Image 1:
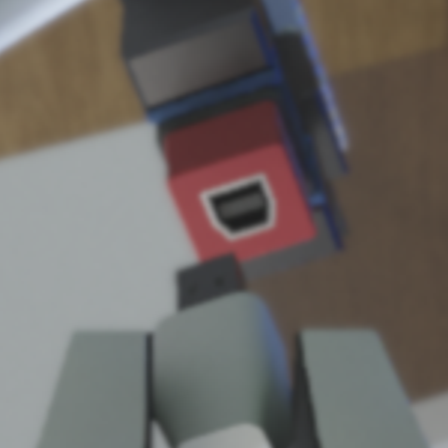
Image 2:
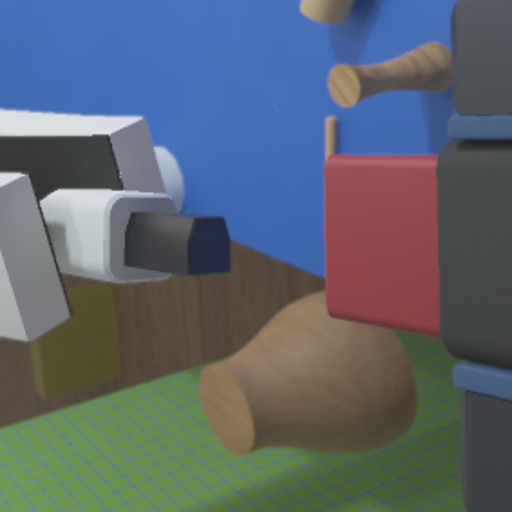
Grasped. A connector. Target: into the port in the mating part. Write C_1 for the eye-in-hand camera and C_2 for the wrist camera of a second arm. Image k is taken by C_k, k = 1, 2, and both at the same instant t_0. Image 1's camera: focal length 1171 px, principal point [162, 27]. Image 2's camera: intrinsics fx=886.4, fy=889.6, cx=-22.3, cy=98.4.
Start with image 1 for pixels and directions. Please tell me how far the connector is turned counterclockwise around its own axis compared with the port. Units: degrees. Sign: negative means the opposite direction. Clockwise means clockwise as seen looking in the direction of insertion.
1
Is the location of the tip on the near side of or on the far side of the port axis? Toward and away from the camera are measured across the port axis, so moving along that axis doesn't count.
Near side
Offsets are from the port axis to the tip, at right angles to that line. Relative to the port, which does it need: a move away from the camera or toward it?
away
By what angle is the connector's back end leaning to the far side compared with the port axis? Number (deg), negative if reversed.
0
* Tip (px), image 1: [214, 281]
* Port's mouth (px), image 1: [241, 208]
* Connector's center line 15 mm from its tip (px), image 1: [219, 357]
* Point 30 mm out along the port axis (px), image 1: [258, 340]
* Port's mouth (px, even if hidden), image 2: [372, 232]
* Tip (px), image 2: [210, 246]
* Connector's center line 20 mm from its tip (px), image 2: [106, 233]
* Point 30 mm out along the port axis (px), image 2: [176, 214]
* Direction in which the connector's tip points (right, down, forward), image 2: [0.55, -0.04, -0.83]
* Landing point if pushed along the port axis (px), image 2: [351, 263]
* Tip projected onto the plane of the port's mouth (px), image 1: [208, 199]
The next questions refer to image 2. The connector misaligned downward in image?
Yes
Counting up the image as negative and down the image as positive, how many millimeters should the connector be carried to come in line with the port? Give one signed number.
-3.6 mm
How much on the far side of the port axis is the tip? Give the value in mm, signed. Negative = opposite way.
-3.6
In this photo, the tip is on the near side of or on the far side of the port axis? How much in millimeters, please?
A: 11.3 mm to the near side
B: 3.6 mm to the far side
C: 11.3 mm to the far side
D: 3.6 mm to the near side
D
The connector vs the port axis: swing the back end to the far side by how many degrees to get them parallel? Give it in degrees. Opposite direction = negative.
0
